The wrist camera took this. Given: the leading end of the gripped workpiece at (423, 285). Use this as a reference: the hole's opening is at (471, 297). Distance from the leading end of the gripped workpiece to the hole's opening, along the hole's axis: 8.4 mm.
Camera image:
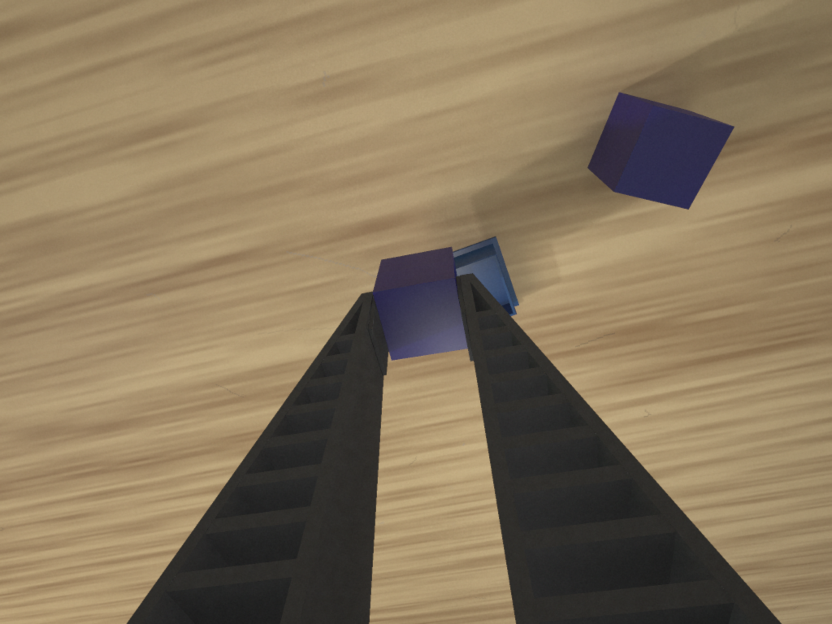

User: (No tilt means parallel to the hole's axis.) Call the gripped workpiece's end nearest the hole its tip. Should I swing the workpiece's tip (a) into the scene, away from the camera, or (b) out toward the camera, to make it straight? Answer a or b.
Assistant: b

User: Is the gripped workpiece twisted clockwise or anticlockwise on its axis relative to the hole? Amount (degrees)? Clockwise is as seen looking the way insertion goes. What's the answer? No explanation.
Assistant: 10° clockwise

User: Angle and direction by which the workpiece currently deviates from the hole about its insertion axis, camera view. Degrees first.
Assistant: 10° clockwise

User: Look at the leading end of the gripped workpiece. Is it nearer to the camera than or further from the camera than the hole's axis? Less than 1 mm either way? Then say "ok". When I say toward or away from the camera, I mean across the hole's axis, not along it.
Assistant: nearer

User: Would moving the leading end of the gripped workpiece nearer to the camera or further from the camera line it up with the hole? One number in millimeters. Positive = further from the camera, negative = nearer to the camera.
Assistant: 12.5
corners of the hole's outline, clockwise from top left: (427, 281), (493, 257), (513, 313), (451, 333)
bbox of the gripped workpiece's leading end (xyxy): [381, 246, 463, 320]
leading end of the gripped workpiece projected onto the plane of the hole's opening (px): (423, 274)
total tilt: 5°
